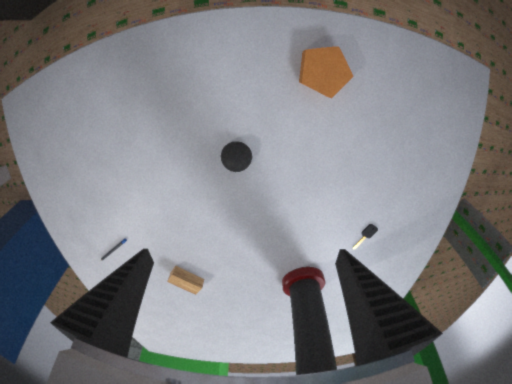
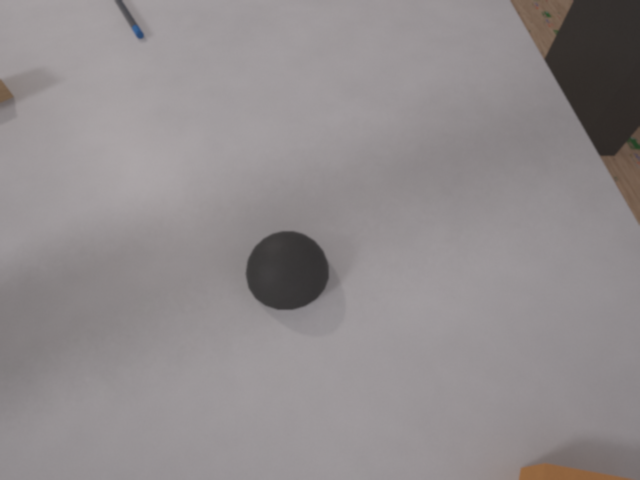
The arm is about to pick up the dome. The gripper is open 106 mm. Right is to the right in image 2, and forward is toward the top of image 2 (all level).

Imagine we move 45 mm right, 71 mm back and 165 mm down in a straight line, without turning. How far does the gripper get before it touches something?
All the way
